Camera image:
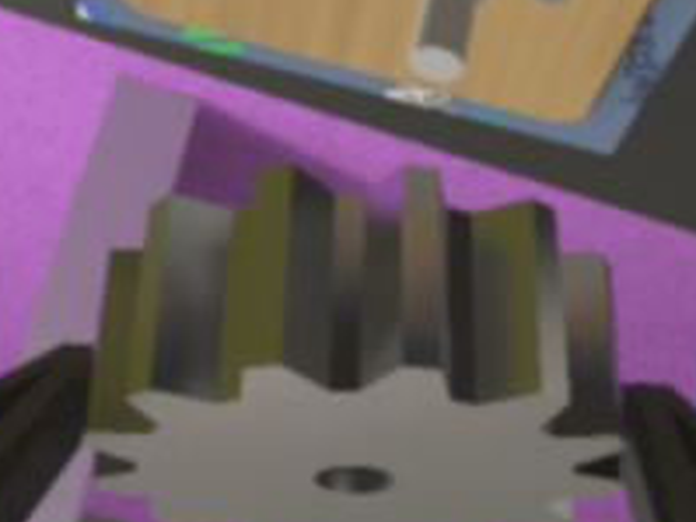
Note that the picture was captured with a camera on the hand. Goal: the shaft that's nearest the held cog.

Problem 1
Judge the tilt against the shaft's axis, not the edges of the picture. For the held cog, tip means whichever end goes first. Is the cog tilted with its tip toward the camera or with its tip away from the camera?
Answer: It's tilted 4° with its tip away from the camera.
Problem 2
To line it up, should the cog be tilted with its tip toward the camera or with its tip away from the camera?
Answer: Tilt it 4° with its tip toward the camera.
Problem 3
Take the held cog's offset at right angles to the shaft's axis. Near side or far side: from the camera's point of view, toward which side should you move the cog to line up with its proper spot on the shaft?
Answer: Near side
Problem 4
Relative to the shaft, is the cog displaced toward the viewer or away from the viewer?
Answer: Away from the viewer
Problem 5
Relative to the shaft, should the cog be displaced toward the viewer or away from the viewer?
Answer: Toward the viewer
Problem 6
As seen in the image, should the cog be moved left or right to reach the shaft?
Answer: Right
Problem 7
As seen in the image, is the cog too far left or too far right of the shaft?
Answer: Too far left
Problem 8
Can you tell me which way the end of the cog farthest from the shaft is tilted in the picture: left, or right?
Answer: Right
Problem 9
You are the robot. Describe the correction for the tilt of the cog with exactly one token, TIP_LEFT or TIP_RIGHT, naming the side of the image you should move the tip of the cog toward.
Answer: TIP_RIGHT
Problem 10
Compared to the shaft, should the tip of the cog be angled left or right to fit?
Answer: Right.
